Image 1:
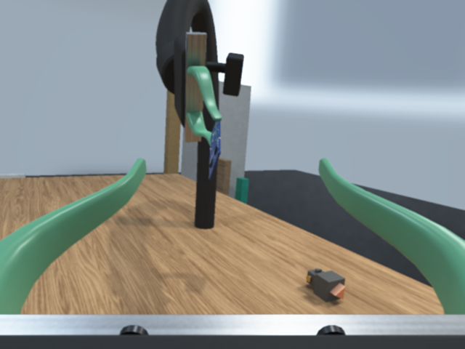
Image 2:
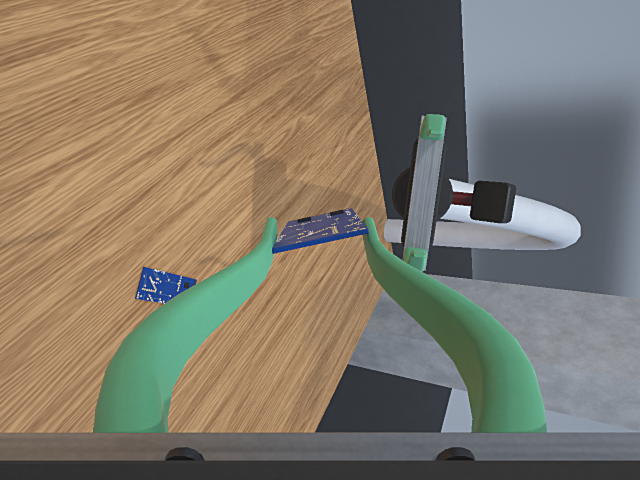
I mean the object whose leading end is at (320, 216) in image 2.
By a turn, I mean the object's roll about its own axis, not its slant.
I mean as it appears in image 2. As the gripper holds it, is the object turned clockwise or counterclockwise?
counterclockwise

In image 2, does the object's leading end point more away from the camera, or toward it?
away

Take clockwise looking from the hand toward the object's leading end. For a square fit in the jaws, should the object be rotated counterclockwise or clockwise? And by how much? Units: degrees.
12° clockwise
